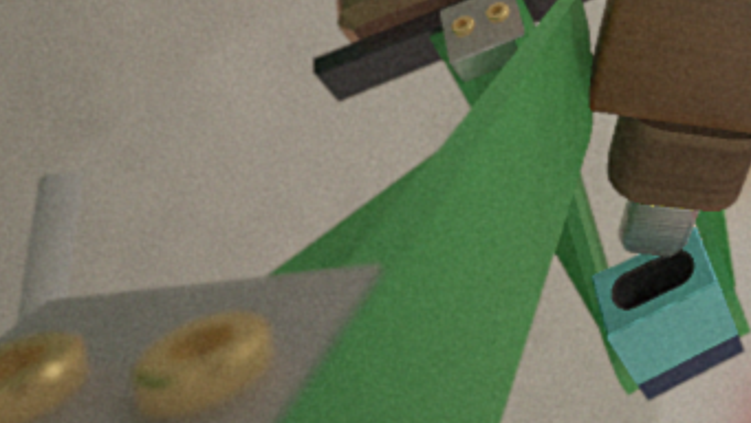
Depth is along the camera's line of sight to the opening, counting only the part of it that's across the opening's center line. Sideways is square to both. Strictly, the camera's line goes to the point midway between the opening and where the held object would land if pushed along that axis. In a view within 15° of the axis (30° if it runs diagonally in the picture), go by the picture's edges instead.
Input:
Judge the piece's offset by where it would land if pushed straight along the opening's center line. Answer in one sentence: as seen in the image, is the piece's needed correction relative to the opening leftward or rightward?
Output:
Its needed correction is leftward.
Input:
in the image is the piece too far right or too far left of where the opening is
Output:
too far right
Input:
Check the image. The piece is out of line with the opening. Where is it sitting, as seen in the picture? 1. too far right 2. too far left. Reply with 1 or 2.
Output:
1
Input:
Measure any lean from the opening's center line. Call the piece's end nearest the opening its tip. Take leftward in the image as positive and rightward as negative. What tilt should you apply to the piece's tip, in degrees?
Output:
-27°
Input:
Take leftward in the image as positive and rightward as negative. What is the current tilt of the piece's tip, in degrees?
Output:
27°
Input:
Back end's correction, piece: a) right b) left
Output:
b
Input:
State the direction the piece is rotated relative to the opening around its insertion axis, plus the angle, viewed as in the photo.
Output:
clockwise, 18°
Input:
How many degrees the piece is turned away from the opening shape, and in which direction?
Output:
18° clockwise
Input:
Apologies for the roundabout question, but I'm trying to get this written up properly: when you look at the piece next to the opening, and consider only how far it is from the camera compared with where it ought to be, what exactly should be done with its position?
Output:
Move it closer to the camera
